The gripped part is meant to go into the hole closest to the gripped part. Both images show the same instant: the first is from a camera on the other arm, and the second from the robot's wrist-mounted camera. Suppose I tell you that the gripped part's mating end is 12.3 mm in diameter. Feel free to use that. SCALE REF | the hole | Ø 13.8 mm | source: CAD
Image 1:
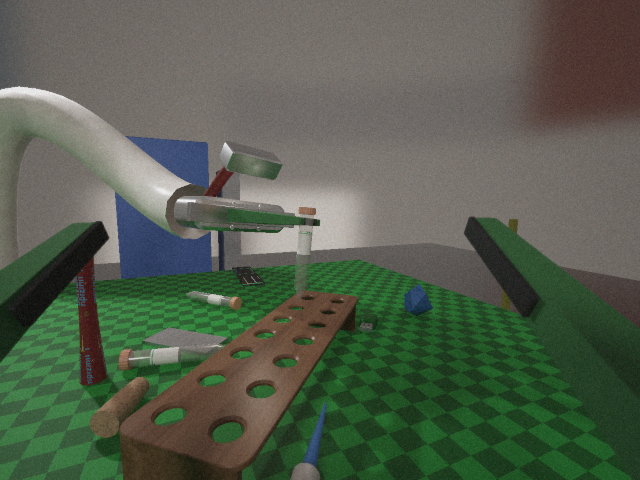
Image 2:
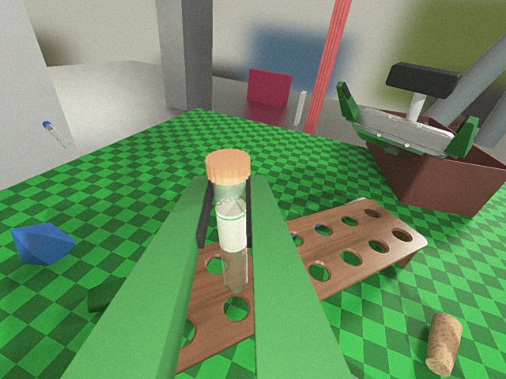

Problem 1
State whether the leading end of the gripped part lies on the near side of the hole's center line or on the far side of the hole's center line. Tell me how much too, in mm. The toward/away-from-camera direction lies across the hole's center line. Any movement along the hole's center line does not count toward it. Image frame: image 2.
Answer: 4.1 mm to the far side

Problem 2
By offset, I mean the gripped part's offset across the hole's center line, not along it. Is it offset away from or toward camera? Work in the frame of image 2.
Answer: Away

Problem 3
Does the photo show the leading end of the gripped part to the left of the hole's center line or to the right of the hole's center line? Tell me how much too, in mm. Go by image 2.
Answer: 0.7 mm left

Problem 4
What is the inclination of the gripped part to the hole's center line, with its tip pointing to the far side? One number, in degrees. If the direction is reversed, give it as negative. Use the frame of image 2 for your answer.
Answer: 0.6

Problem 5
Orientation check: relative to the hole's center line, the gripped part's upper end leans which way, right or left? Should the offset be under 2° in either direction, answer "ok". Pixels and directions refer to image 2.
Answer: left

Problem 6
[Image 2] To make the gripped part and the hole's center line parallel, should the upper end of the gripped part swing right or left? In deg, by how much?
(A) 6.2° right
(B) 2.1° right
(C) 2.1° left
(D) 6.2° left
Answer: A
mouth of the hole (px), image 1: (296, 307)
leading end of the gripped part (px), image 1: (299, 298)
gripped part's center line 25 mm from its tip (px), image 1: (302, 271)
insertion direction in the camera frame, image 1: [-0.01, 0.99, 0.13]
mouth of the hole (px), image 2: (235, 306)
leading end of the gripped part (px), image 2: (236, 291)
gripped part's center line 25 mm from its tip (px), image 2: (234, 263)
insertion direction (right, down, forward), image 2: [-0.11, 0.81, 0.58]
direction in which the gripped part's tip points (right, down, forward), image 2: [0.00, 0.81, 0.58]
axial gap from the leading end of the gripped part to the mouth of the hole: 8.5 mm
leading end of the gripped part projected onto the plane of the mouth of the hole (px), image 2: (235, 299)
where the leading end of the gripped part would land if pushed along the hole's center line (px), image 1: (299, 308)
